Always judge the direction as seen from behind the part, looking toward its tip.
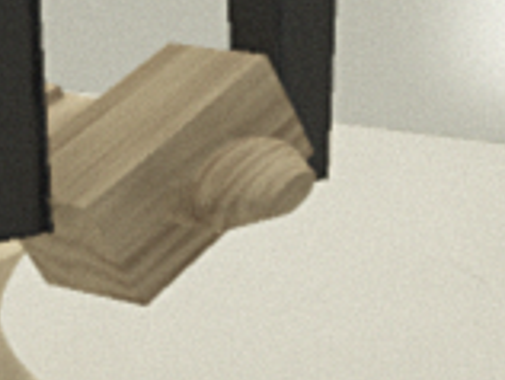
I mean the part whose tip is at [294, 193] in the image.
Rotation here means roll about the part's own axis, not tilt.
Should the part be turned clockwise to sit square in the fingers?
no
